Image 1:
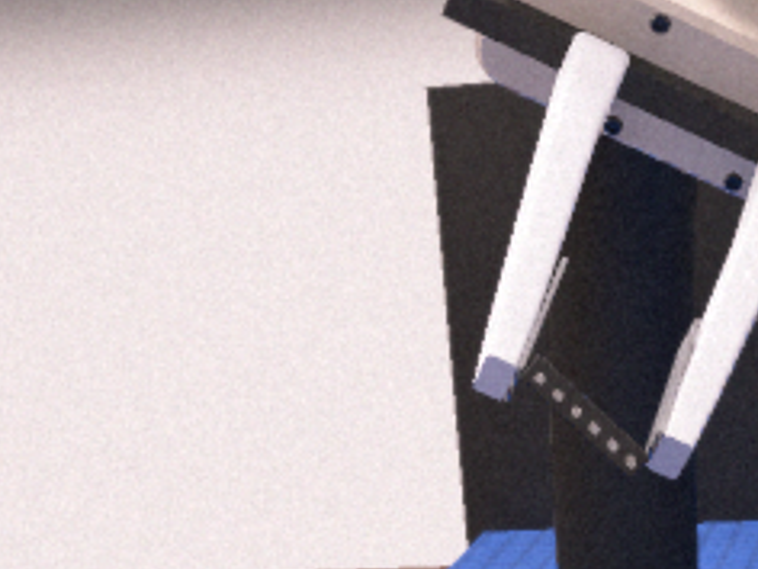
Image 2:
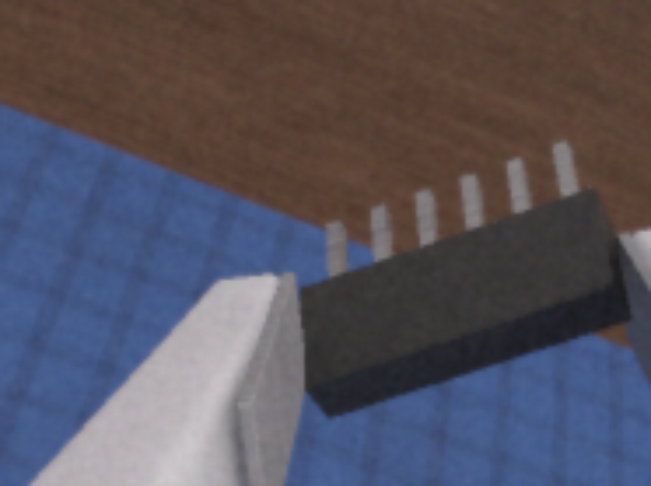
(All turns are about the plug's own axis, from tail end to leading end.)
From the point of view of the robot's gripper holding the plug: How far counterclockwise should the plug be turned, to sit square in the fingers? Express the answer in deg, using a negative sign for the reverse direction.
-18
